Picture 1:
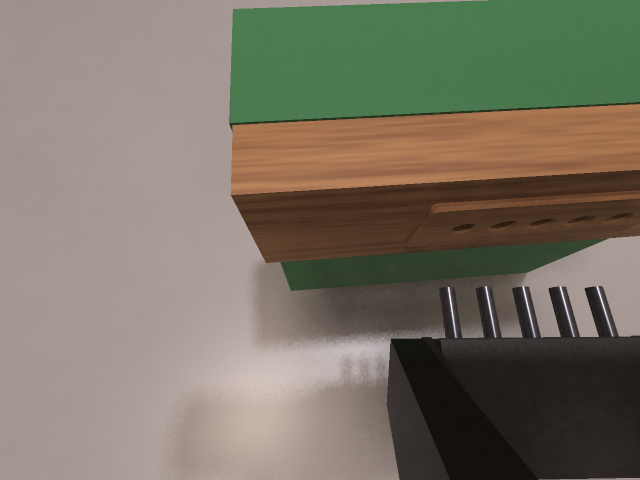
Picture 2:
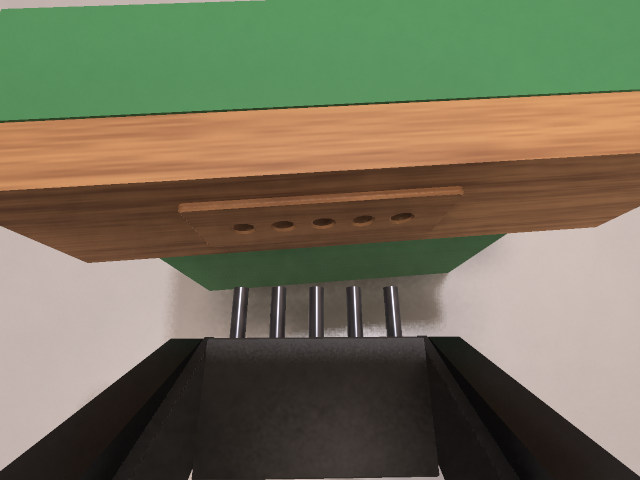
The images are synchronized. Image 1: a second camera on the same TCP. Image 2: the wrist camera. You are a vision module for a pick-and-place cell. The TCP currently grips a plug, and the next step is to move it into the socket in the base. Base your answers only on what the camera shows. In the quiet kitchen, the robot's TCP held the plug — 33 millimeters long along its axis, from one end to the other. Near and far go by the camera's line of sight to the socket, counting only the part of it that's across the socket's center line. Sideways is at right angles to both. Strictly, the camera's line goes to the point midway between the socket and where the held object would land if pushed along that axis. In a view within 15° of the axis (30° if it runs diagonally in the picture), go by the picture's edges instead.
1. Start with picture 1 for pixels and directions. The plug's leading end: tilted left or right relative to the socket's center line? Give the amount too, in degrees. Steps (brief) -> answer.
Leading end at (520, 287)
30 mm back along its center line: (557, 451)
If it were straight, that would be at (572, 452)
The difference has a component of 14.0 px left
At about 6.72 px/mm, that's 14.0 / 6.72 = 2.1 mm
Its back end leans asin(2.1 / 30) = 4° that way, so its leading end points right
Answer: Right, 4°
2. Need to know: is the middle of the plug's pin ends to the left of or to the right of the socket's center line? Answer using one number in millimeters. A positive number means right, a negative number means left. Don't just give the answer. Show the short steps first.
Leading end at (520, 287), socket at (541, 223)
Gap along the axis ≈ 11.0 mm
Pushed straight in, it lands at (505, 240)
Its miss has a component of 39.0 px left
Scale that way ≈ 5.49 px/mm
Offset = 39.0 / 5.49 = 7.1 mm
Answer: -7.1
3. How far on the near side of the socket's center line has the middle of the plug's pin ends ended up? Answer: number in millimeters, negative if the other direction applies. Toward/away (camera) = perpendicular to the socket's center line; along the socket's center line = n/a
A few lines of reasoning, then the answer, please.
Picture 1: leading end at (520, 287), socket at (541, 223)
Picture 2: leading end at (316, 287), socket at (323, 223)
Let g be the gap along the axis, d the offset away from picture 1's camera, and s the offset to the right in picture 1
s ≈ -7.1 mm
In picture 1 it looks 12.1 mm out along the axis: 0.96 g + 0.29 d + 0.01 s = 12.1
In picture 2 it looks -2.7 mm across the axis (right is positive): 0.55 d + 0.83 s = -2.7
Solving: g = 10.9 mm, d = 5.8 mm
Answer: -5.8
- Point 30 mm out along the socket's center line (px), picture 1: (601, 387)
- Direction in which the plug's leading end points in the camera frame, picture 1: [-0.01, -0.94, 0.35]
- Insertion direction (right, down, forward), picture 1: [-0.08, -0.93, 0.36]
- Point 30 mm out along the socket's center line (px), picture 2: (338, 387)
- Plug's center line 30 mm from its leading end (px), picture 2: (316, 451)
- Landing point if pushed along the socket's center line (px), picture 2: (312, 240)
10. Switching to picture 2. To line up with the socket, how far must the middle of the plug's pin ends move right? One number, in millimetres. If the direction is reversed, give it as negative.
2.5
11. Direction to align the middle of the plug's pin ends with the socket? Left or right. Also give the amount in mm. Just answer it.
Right, 2.5 mm
